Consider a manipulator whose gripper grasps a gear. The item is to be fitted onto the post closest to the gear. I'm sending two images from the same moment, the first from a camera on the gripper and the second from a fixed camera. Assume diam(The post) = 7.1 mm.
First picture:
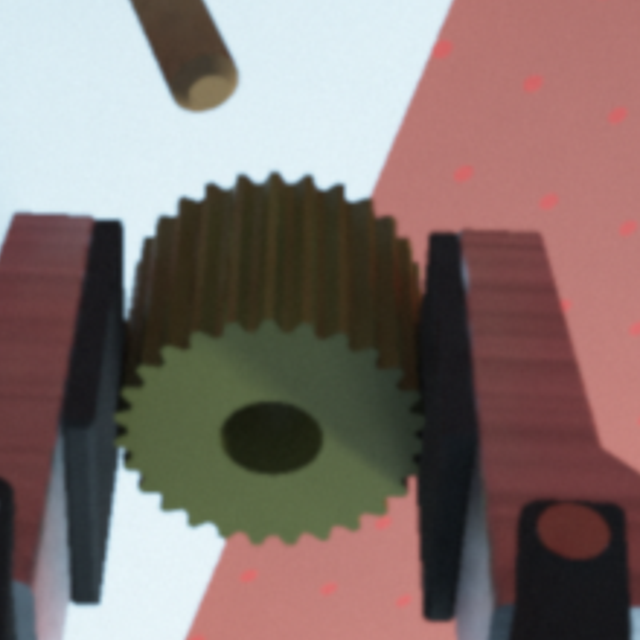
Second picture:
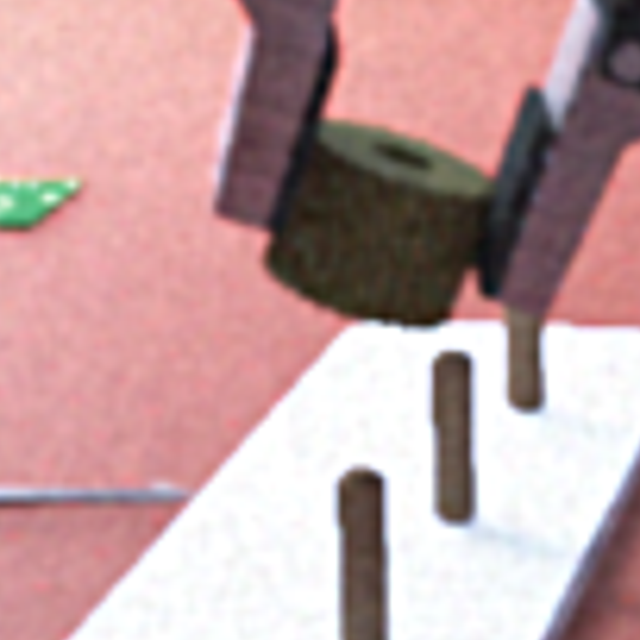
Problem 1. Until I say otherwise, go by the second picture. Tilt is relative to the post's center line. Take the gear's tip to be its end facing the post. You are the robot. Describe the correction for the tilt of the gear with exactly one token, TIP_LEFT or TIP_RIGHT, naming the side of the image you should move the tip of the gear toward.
TIP_RIGHT
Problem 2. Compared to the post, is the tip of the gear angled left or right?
Left.
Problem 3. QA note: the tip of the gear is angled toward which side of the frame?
Left
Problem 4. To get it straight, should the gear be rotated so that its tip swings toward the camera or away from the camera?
Toward the camera
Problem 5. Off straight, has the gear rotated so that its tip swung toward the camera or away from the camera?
Away from the camera
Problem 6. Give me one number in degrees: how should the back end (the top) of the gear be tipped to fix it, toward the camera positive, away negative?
-3°
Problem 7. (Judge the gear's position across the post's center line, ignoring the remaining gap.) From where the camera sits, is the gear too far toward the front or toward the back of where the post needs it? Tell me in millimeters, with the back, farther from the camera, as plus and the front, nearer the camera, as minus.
+4.9 mm
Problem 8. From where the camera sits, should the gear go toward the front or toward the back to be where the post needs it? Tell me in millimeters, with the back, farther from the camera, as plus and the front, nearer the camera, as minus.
-4.9 mm
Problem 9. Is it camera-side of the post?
No.
